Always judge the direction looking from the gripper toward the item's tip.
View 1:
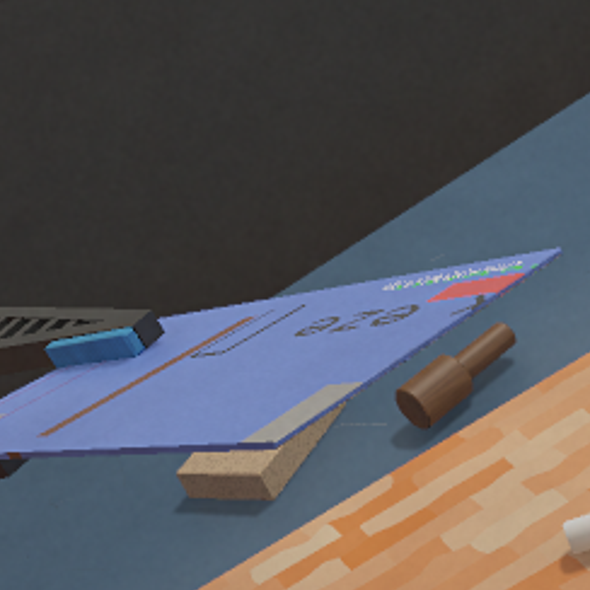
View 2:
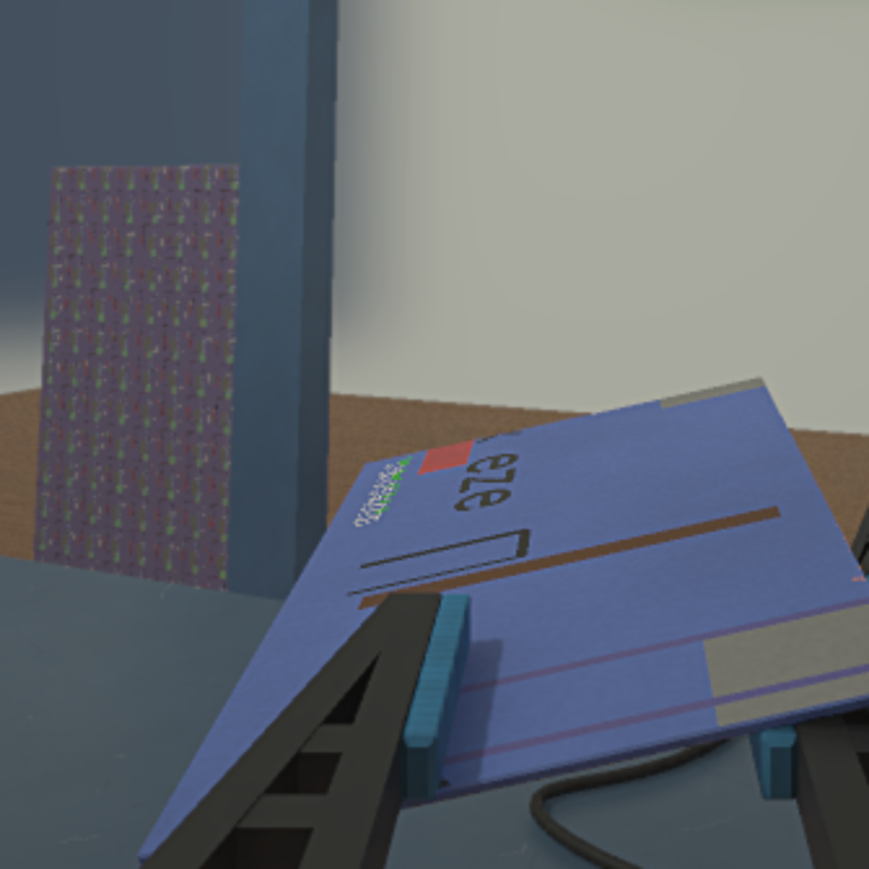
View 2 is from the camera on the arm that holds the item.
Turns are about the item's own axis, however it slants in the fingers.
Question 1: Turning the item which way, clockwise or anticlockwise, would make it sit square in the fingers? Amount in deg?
12 degrees clockwise

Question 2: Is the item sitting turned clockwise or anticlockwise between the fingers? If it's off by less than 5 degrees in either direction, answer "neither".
anticlockwise
